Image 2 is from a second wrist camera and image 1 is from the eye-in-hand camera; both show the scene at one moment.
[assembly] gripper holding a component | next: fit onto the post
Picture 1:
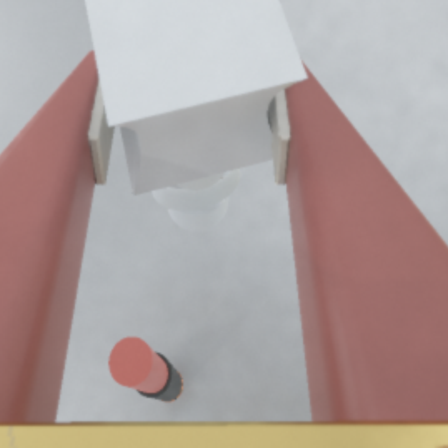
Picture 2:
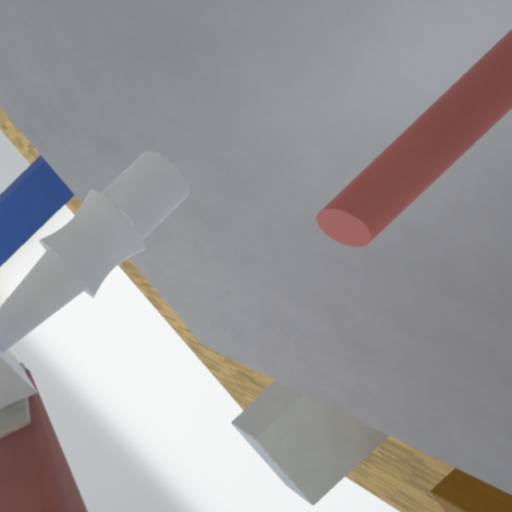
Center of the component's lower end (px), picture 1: (197, 200)
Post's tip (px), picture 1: (130, 361)
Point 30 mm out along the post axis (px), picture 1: (110, 348)
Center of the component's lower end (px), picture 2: (165, 174)
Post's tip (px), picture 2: (342, 228)
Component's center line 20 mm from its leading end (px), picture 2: (94, 242)
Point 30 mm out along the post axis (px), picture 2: (204, 359)
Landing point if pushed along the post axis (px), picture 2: (183, 156)
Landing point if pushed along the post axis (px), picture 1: (197, 206)

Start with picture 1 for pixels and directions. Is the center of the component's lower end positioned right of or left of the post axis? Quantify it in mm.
12 mm right

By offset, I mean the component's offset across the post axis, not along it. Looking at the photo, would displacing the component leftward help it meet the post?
Yes

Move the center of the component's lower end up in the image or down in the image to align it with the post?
Down

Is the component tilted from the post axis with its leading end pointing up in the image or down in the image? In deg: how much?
0°

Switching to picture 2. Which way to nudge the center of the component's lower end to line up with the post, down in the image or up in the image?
Down

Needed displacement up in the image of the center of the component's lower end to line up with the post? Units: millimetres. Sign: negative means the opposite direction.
-28
